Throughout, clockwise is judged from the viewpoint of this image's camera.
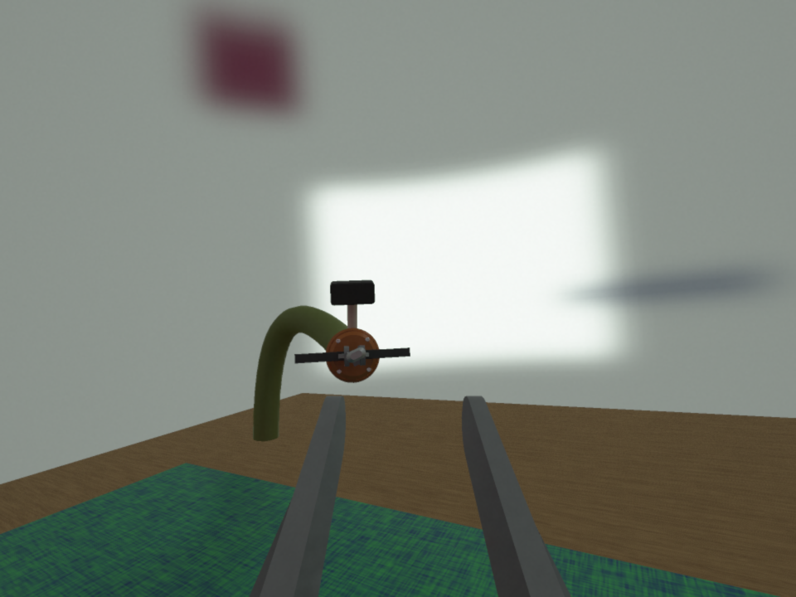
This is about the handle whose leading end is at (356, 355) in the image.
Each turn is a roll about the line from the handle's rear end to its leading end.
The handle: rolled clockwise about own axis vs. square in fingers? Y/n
No
